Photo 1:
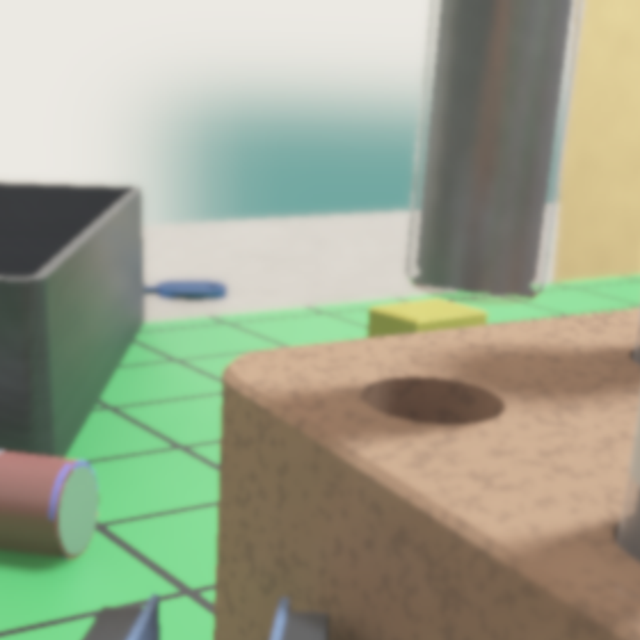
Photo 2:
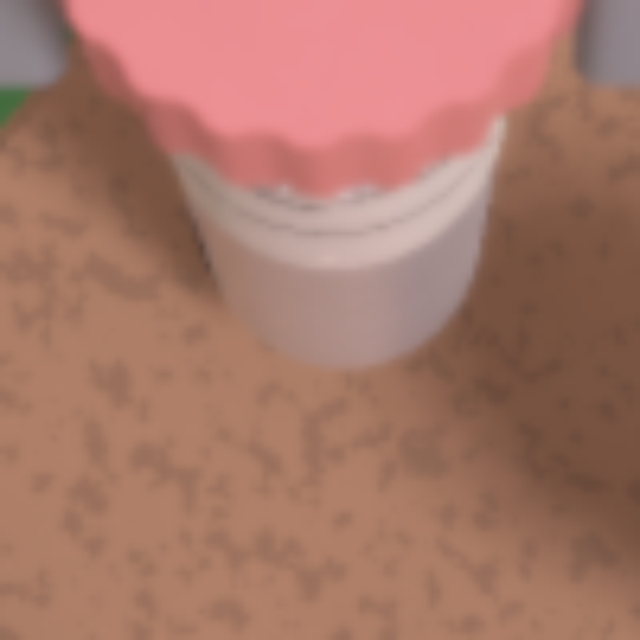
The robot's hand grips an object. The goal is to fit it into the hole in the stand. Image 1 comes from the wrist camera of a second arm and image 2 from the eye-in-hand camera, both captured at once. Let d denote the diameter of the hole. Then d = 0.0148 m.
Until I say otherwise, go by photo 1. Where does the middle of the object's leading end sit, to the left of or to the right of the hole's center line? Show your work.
Leading end at (474, 287), hole at (433, 399)
Gap along the axis ≈ 11.8 mm
Pushed straight in, it lands at (461, 402)
Its miss has a component of 28.0 px to the right
Scale that way ≈ 9.85 px/mm
Offset = 28.0 / 9.85 = 2.8 mm
Answer: right
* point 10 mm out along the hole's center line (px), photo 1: (443, 303)
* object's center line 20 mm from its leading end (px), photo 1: (498, 73)
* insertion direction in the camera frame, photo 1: [-0.09, 0.90, 0.42]
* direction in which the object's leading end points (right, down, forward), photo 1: [-0.08, 0.90, 0.43]
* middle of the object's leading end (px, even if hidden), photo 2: (343, 234)
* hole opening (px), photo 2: (329, 204)
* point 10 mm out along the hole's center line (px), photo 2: (329, 184)
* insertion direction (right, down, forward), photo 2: [0.00, 0.03, 1.00]
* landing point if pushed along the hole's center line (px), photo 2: (343, 256)
